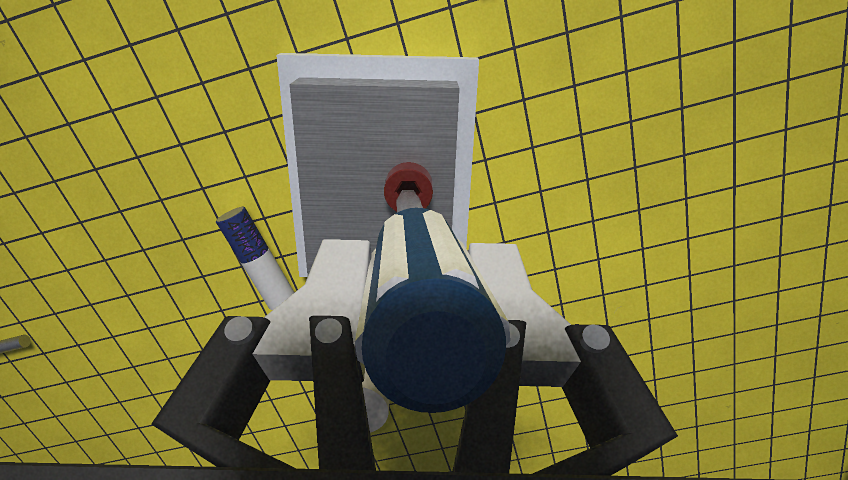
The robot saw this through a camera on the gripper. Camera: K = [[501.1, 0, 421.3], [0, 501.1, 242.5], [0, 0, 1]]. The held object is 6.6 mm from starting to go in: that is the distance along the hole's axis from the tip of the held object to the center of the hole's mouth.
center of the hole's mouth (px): (408, 192)
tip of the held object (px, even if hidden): (407, 199)
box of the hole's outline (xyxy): [397, 182, 419, 202]
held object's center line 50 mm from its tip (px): (412, 224)
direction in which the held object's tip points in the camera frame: [-0.05, -0.23, 0.97]
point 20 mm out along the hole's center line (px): (406, 213)
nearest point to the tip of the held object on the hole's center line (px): (407, 199)
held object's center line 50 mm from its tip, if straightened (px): (402, 264)
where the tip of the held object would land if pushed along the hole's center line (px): (408, 193)

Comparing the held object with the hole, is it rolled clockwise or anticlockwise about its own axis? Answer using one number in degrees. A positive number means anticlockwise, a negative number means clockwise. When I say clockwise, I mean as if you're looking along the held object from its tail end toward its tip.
0

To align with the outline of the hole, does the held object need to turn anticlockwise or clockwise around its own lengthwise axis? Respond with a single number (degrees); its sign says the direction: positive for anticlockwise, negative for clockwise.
0

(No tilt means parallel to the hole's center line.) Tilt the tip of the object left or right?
Right

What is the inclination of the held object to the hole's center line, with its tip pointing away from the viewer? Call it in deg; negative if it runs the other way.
14

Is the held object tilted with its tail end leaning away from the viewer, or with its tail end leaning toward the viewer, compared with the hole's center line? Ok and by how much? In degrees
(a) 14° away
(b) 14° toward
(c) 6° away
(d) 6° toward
b

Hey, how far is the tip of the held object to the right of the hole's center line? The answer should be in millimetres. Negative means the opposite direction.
0.1
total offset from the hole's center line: 0.2 mm
